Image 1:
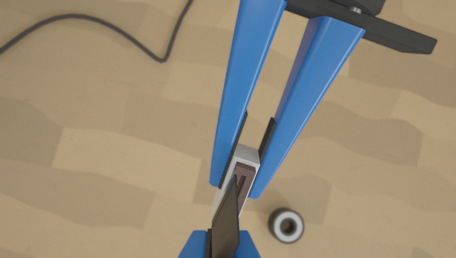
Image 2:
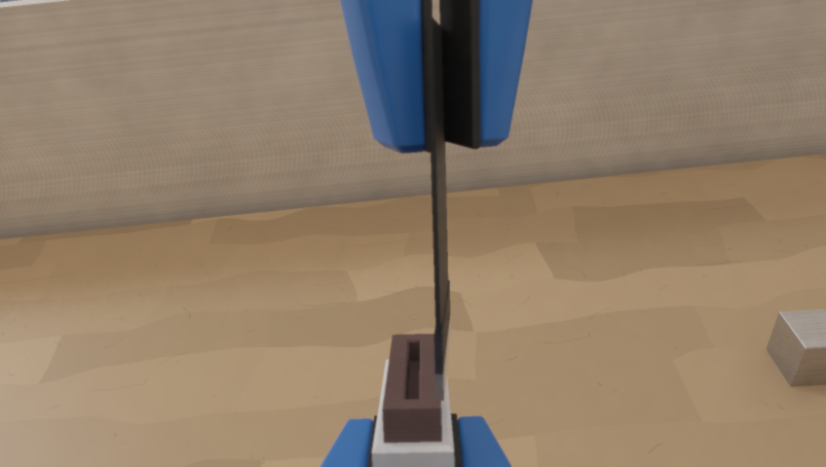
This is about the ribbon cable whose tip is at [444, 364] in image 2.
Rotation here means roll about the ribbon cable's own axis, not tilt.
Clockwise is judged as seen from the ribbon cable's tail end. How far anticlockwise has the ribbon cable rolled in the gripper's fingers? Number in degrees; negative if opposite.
-24
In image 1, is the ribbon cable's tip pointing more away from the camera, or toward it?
Away
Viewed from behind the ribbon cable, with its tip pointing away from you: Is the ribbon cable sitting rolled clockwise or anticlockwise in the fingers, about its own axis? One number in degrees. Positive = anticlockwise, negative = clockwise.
-24
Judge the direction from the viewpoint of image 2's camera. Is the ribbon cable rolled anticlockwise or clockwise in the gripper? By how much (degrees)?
24 degrees clockwise
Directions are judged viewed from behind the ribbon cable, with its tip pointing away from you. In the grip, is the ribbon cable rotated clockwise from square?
Yes
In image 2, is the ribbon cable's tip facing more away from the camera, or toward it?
Away
